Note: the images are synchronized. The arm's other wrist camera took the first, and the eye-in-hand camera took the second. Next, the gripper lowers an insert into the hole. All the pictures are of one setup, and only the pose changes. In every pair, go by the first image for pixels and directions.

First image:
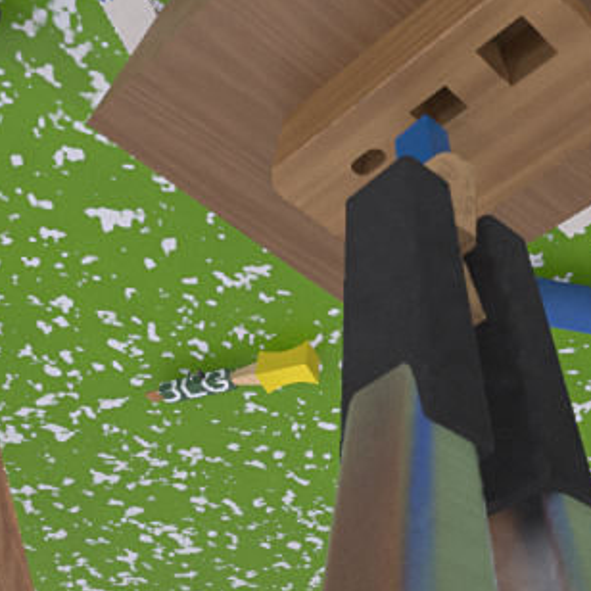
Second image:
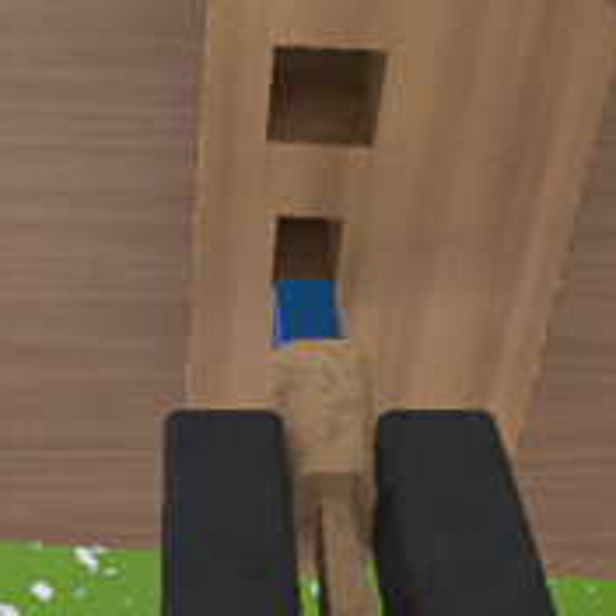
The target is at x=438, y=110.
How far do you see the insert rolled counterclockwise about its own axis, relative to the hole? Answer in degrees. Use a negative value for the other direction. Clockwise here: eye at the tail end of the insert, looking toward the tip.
2

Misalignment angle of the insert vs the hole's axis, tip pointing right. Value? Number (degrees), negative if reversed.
-2

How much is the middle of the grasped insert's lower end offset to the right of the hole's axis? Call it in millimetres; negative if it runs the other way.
-3.8

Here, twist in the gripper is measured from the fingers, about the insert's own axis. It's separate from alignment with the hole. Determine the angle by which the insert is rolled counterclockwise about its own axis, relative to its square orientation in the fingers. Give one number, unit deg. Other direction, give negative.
0

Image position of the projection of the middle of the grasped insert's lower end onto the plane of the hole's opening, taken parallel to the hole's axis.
x=419, y=122

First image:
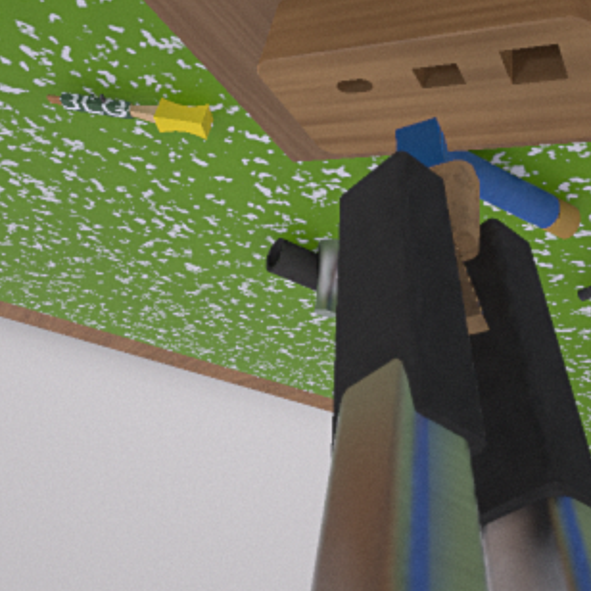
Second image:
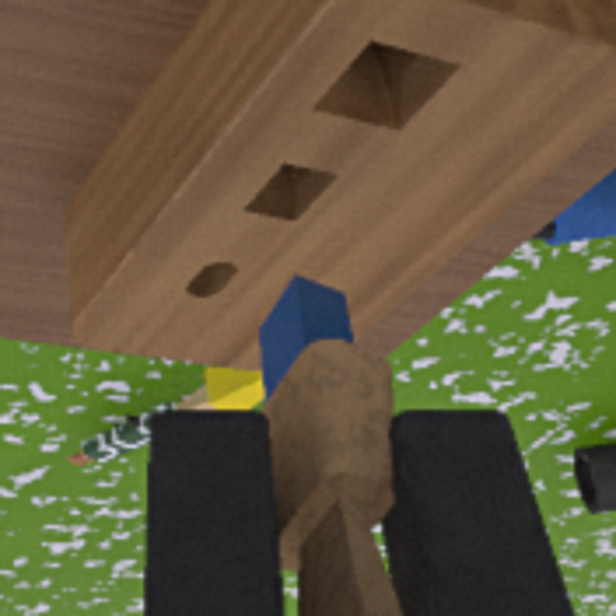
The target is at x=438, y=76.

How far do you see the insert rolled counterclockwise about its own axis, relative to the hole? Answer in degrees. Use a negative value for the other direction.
0

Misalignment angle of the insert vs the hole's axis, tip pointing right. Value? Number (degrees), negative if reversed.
-9

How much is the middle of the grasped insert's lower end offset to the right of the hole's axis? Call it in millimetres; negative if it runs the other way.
-2.3

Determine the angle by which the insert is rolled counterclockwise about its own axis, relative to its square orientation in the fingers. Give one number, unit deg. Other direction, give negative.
-25

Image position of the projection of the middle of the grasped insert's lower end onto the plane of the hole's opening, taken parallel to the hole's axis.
x=426, y=78

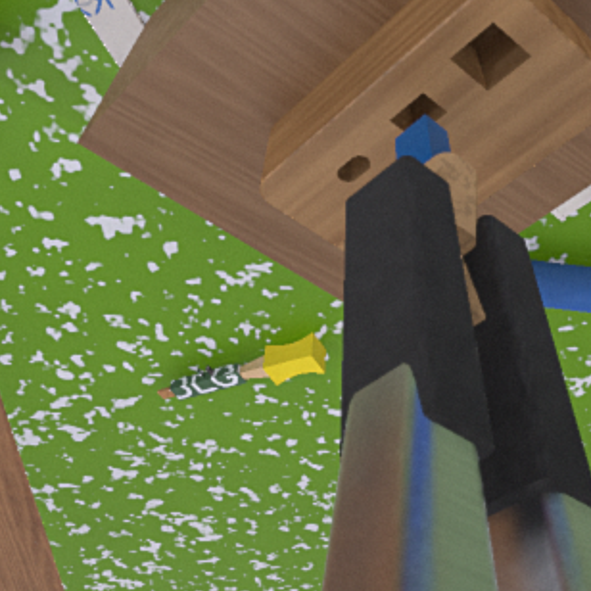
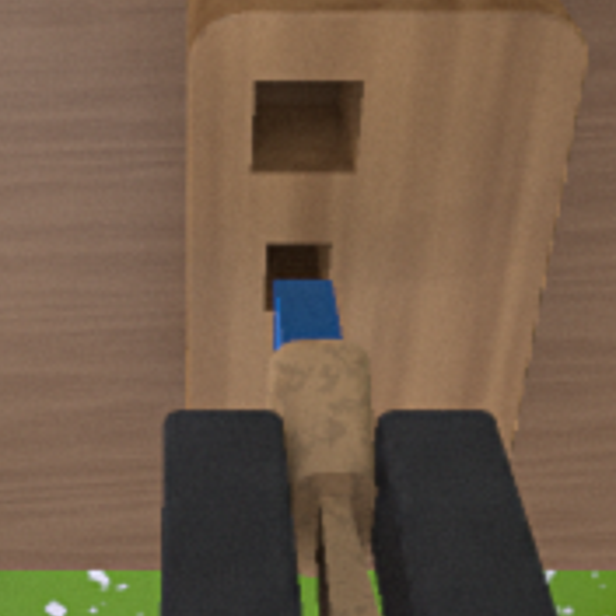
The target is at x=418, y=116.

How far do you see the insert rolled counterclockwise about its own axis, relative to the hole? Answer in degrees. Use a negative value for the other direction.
0

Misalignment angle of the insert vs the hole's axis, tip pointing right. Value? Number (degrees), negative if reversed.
0

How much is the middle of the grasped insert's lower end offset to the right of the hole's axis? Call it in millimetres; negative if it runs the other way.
0.0

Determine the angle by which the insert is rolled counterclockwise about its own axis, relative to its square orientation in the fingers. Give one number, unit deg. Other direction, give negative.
0

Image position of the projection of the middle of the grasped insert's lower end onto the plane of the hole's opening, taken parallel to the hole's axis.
x=418, y=116

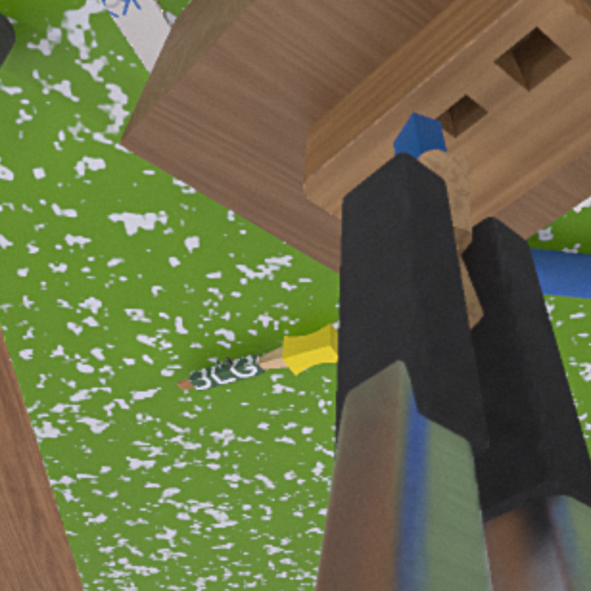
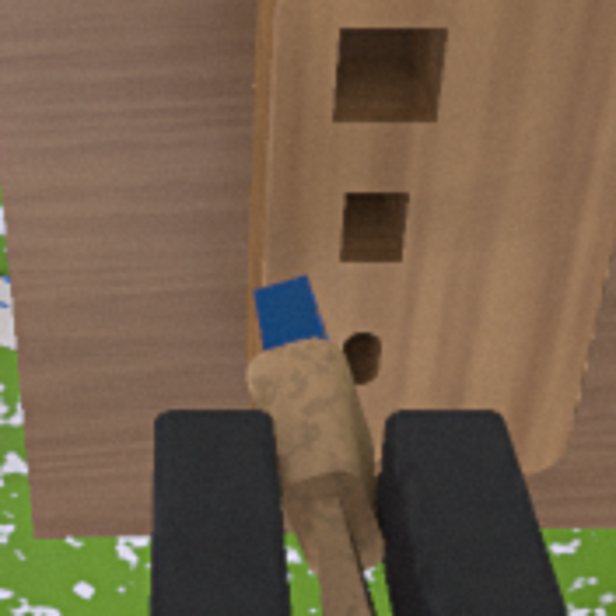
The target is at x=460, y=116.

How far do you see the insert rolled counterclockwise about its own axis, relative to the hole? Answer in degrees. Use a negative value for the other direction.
18

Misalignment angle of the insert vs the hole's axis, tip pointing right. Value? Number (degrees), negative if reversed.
-1

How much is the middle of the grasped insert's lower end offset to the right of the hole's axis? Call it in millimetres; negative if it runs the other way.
-8.7

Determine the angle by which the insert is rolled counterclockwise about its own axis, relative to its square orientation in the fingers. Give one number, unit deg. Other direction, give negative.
18

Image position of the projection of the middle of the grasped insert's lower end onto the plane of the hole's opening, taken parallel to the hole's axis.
x=412, y=103
